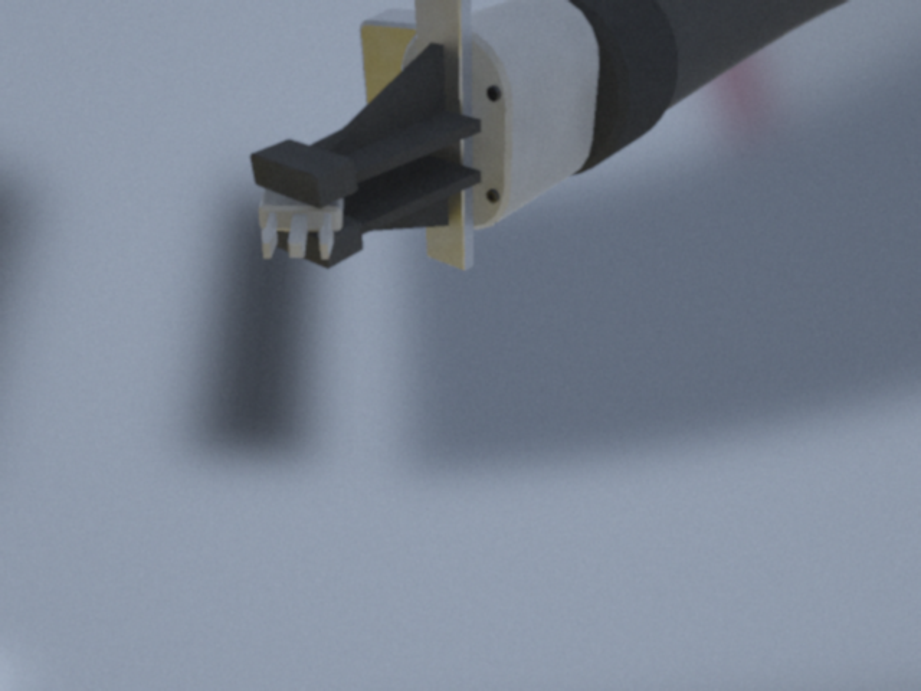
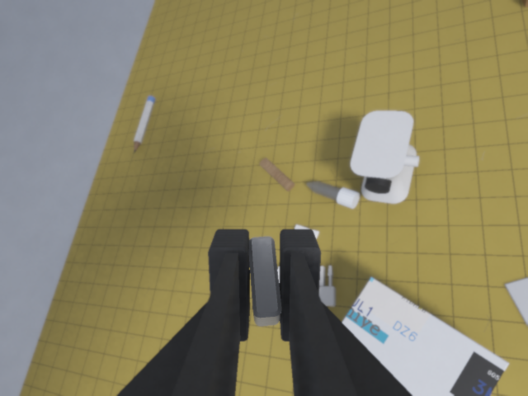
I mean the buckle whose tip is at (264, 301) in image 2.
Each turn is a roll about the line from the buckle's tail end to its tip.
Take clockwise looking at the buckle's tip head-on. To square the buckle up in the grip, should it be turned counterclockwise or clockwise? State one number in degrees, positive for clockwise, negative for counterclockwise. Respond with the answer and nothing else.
-4.9
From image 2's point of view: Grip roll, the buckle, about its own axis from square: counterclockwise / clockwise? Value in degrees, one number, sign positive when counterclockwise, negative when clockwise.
4.9
